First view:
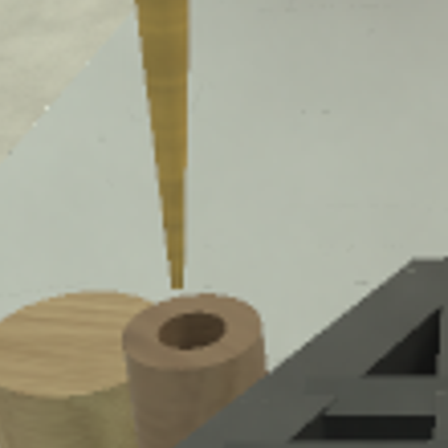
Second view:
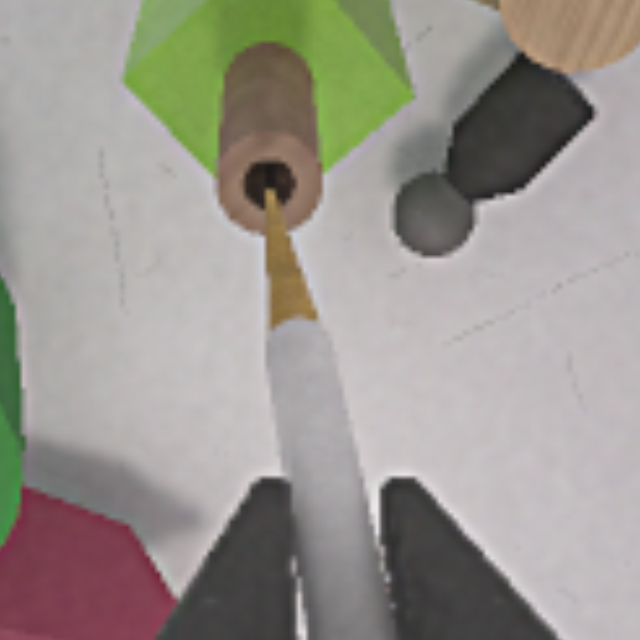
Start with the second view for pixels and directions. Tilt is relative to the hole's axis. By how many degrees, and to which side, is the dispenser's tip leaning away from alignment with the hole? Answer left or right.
4 degrees, left
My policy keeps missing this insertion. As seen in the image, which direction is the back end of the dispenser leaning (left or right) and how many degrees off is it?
Right, 4 degrees
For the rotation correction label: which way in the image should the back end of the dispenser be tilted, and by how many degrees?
Left, 4°
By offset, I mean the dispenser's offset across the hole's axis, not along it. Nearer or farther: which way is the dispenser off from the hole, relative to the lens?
Nearer
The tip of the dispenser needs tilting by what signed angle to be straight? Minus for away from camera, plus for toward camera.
-4°
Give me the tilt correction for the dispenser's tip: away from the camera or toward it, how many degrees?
Away from the camera, 4°
